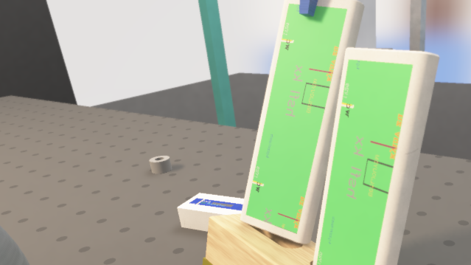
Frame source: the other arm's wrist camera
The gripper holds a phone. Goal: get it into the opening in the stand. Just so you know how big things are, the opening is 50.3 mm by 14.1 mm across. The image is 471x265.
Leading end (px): (274, 231)
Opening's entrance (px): (271, 231)
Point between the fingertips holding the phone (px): (316, 20)
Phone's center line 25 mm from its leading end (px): (283, 189)
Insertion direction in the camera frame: [-0.15, 0.96, 0.24]
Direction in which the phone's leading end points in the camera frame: [-0.22, 0.96, 0.15]
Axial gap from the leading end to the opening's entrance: 1.4 mm
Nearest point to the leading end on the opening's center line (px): (272, 229)
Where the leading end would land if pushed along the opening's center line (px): (273, 233)

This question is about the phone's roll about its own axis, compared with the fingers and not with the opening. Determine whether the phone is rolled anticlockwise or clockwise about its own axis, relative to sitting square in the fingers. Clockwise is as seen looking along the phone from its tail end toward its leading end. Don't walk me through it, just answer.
Anticlockwise

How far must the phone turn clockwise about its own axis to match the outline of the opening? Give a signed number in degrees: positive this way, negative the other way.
21

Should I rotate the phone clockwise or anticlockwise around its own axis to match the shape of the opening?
Clockwise

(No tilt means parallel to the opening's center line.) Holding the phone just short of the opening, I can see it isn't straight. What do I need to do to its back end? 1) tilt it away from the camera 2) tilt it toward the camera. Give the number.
2

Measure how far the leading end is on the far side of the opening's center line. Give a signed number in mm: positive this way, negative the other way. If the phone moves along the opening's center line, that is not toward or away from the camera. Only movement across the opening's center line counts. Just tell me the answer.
-2.2

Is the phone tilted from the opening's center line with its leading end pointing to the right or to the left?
Left

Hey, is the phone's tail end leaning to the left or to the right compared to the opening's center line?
Right

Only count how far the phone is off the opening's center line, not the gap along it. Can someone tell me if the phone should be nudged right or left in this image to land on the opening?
It should be nudged left.

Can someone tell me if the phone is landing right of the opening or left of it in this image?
It's landing right of it.
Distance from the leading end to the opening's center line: 2.6 mm
